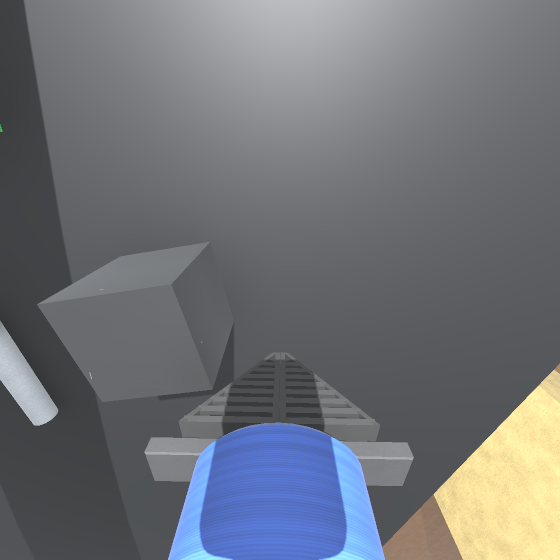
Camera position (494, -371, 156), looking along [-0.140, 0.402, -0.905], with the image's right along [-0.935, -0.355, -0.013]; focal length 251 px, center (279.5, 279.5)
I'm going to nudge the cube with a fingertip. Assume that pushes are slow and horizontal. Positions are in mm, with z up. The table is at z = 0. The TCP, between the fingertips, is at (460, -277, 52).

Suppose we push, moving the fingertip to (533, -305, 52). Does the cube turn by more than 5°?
Yes.

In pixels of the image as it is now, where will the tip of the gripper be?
(152, 275)

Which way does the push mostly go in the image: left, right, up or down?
left
